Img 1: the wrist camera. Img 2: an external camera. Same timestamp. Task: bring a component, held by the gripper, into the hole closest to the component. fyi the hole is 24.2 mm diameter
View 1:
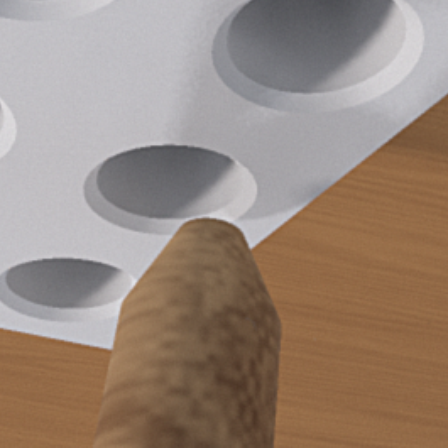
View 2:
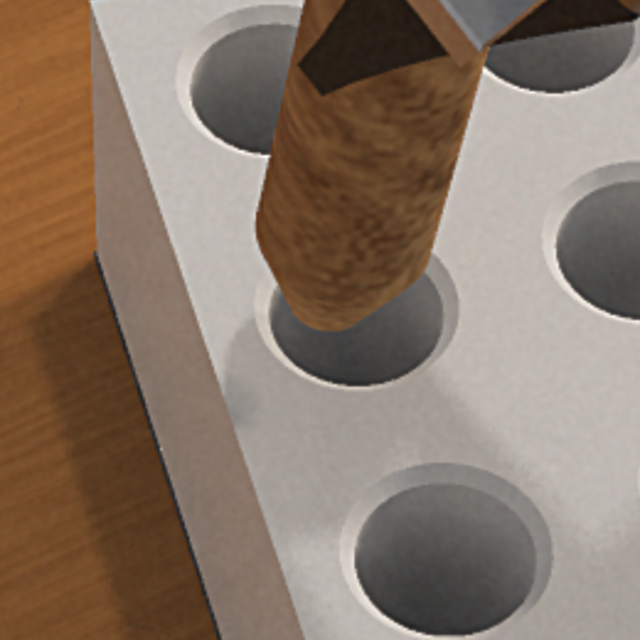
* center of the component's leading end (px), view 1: [211, 235]
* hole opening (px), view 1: [170, 193]
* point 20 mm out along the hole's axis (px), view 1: [168, 310]
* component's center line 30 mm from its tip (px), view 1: [186, 428]
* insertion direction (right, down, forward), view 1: [-0.02, -0.76, 0.64]
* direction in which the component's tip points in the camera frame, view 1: [0.11, -0.73, 0.68]
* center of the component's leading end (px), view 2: [326, 301]
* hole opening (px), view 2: [356, 306]
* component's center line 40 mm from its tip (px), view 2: [375, 106]
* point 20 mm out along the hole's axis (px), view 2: [361, 219]
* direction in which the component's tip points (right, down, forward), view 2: [-0.07, 0.59, 0.81]
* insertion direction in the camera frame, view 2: [0.07, 0.55, 0.84]
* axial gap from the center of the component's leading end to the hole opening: 8 mm
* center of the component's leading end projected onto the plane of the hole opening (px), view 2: [324, 335]
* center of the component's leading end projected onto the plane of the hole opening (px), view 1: [210, 191]

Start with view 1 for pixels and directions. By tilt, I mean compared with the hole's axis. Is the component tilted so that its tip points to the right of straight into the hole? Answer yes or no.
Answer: yes

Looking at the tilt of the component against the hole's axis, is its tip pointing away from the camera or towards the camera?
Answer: away

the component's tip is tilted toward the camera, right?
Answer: no

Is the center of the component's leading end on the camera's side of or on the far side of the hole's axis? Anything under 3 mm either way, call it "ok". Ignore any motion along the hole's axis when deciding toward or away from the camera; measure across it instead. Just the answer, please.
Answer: ok
